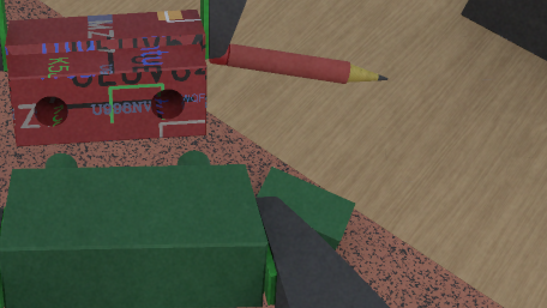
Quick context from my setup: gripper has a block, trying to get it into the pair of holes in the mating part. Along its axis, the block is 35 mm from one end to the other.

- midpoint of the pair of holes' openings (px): [109, 107]
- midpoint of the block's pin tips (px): [127, 164]
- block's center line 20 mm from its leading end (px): [130, 223]
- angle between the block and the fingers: 0 degrees
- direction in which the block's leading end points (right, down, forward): [0.00, -0.49, 0.87]
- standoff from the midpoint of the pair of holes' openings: 24 mm
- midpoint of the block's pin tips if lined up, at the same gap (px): [113, 166]
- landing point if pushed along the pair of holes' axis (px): [121, 106]

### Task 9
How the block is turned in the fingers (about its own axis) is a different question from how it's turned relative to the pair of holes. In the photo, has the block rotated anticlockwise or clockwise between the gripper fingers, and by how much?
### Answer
It has rotated 2° clockwise between the fingers.

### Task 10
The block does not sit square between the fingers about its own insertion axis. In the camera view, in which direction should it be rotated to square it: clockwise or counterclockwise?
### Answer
Counterclockwise

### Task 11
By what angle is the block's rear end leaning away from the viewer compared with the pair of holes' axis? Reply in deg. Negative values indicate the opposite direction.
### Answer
-1

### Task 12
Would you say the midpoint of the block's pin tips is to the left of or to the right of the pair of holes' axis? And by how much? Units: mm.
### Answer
3 mm right

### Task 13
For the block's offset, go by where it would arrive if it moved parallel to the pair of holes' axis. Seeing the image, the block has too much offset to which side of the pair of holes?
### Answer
The right

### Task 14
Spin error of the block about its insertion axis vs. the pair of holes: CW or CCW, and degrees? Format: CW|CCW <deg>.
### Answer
CW 2

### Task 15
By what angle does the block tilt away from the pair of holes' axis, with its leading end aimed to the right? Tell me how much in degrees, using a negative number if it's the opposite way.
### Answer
1
